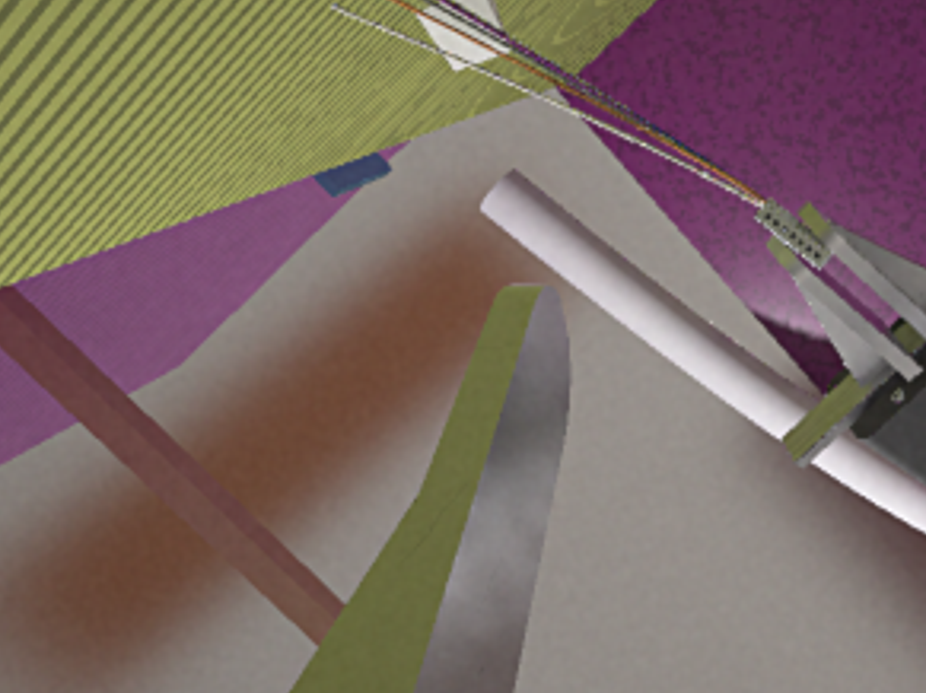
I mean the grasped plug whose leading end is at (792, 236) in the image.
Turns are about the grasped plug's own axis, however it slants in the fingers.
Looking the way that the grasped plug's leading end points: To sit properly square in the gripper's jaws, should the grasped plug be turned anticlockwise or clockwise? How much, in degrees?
anticlockwise, 8°
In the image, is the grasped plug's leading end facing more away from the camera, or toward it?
toward
